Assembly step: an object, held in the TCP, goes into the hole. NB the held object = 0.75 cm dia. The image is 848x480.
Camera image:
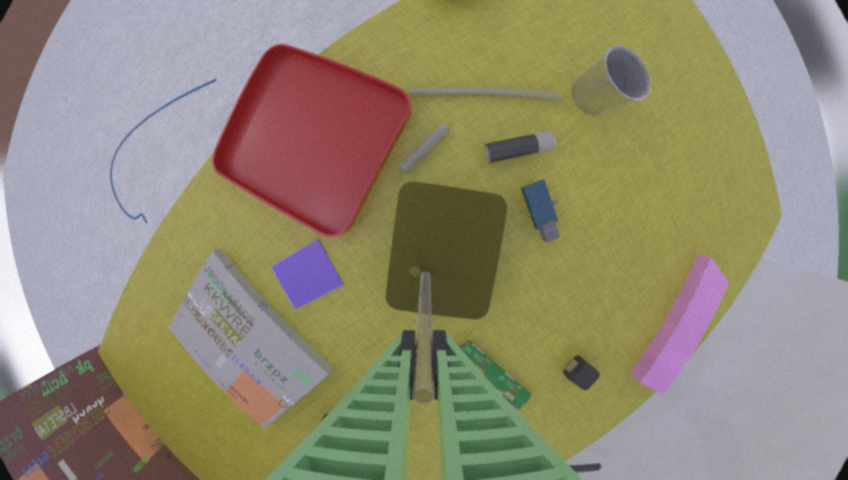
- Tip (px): (425, 275)
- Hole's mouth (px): (414, 271)
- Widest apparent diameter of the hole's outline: 11 px
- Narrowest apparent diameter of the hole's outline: 11 px
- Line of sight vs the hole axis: 13.8°
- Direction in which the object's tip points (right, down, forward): [0.01, -0.16, 0.99]
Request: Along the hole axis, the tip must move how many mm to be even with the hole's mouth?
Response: Hard to tell when looking along the axis: about 0 to 18 mm. A side view would help.
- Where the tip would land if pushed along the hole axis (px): (425, 273)
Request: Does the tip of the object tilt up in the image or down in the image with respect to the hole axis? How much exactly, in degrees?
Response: Up, 1.7°
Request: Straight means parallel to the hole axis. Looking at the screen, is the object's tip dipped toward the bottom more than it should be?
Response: No
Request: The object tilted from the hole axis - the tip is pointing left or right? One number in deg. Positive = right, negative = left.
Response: 0.5
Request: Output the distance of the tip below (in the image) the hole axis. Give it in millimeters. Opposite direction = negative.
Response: 1
